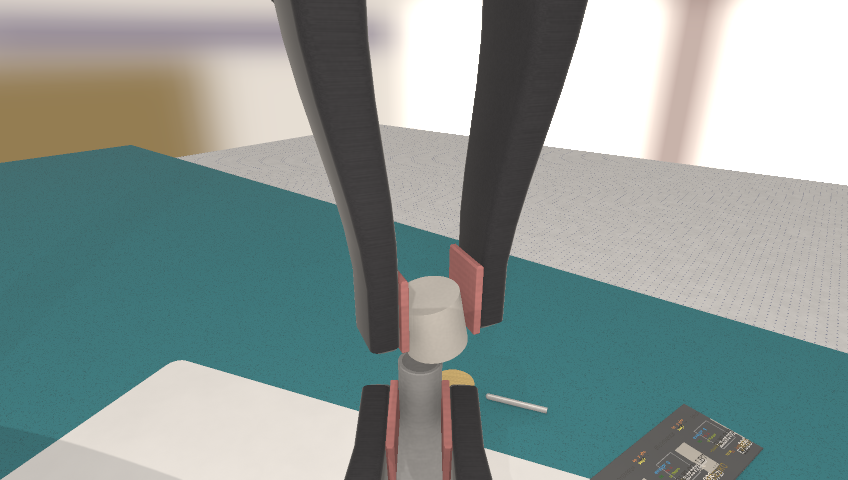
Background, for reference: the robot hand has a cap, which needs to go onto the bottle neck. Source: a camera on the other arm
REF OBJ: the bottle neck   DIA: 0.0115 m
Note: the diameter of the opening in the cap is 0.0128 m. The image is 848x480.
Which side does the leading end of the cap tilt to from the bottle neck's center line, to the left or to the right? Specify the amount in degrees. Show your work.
Leading end at (436, 342)
10 mm back along its center line: (430, 311)
If it were straight, that would be at (437, 308)
The difference has a component of 6.8 px to the left
At about 4.02 px/mm, that's 6.8 / 4.02 = 1.7 mm
Its rear end leans asin(1.7 / 10) = 10° that way, so its leading end points to the right
So: 10 degrees right
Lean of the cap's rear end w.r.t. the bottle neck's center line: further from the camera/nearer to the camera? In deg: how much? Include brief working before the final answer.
Leading end at (436, 342)
10 mm back along its center line: (430, 311)
If it were straight, that would be at (437, 308)
The difference has a component of 1.9 px nearer to the camera
At about 2.14 px/mm, that's 1.9 / 2.14 = 0.9 mm
Its rear end leans asin(0.9 / 10) = 5° that way, so its leading end points further from the camera
So: 5 degrees nearer
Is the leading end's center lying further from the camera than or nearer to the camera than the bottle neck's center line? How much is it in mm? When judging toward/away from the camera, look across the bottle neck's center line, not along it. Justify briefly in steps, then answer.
Leading end at (436, 342), bottle neck at (420, 360)
Gap along the axis ≈ 4.4 mm
Pushed straight on, it lands at (436, 356)
Its miss has a component of 4.0 px further from the camera
Scale that way ≈ 2.41 px/mm
Offset = 4.0 / 2.41 = 1.7 mm
So: 1.7 mm further
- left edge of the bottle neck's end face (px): (398, 360)
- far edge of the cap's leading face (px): (435, 322)
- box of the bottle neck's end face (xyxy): [398, 346, 442, 374]
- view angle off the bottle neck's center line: 52 degrees
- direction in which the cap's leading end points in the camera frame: [0.17, 0.87, 0.47]
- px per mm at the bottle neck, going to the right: 3.9
